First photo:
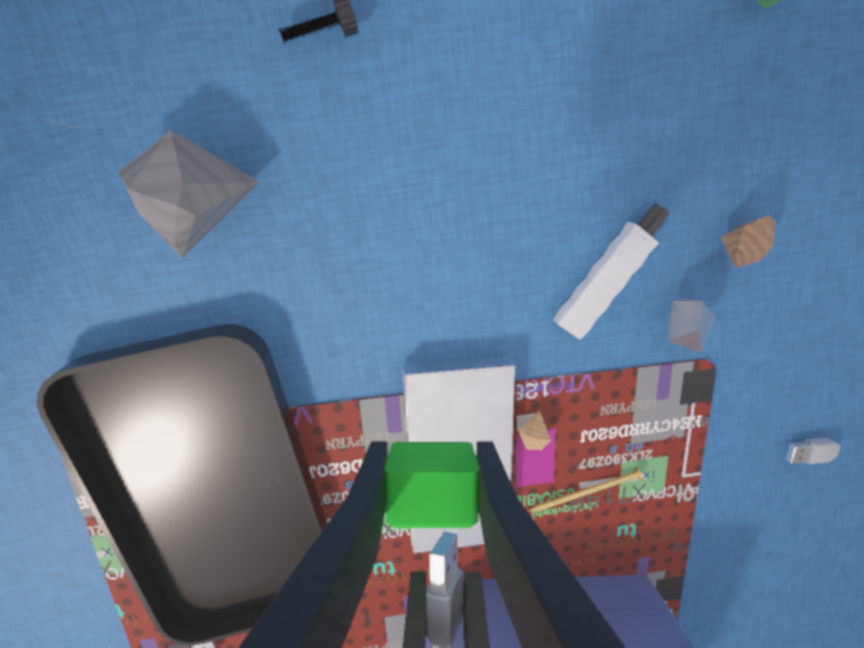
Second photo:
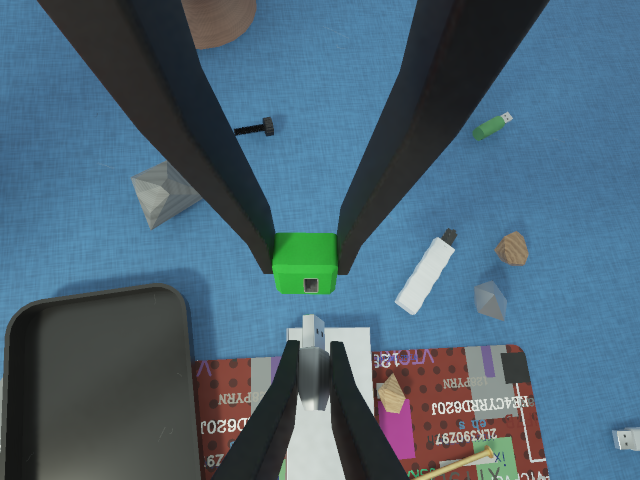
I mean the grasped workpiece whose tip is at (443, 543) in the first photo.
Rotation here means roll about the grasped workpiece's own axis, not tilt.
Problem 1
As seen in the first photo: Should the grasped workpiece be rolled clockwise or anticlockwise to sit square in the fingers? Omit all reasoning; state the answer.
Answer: anticlockwise
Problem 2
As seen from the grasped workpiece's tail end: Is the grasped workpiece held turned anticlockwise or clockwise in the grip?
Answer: anticlockwise
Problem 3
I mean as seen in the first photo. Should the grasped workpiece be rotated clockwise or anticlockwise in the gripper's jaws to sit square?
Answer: anticlockwise
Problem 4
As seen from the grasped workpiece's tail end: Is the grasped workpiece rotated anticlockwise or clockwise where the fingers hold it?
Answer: anticlockwise
